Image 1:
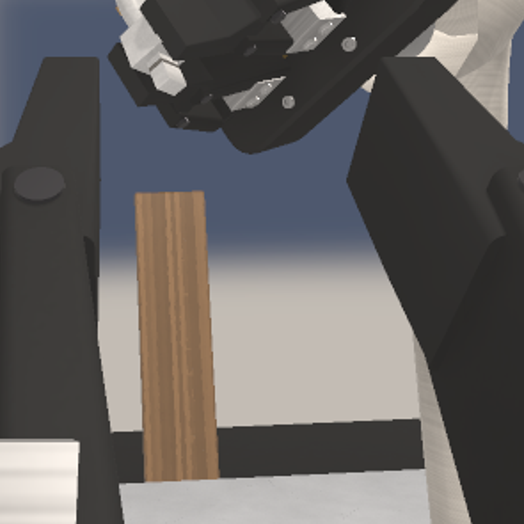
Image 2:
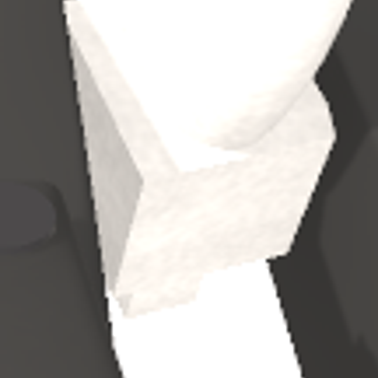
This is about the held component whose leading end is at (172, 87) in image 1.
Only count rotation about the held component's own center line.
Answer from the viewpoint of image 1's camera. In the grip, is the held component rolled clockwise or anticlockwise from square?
clockwise
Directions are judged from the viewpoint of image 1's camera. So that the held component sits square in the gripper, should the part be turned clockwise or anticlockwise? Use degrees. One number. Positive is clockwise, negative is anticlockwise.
-16
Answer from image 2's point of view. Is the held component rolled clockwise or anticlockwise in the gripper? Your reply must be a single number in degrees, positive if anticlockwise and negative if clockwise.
16
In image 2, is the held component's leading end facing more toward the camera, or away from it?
away
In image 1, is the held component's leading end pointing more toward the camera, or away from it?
toward
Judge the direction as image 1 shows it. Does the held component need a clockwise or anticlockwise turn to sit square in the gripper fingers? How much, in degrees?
anticlockwise, 16°
